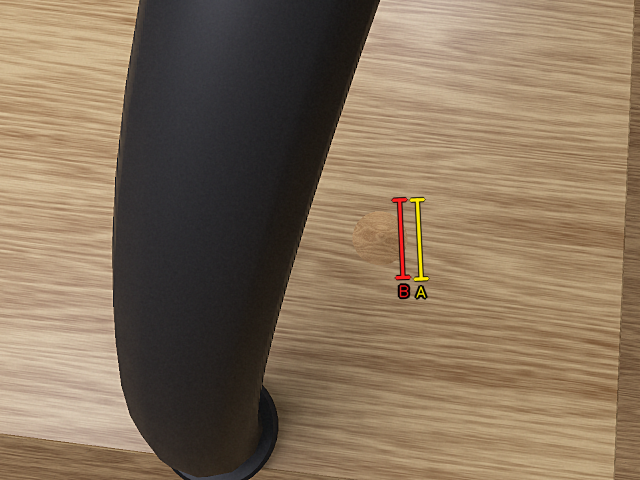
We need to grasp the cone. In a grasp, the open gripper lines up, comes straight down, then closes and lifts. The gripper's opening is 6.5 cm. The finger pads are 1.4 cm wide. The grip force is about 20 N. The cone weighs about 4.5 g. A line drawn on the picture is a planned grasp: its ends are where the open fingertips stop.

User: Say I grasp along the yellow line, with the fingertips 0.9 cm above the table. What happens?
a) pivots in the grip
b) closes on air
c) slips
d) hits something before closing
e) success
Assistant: b
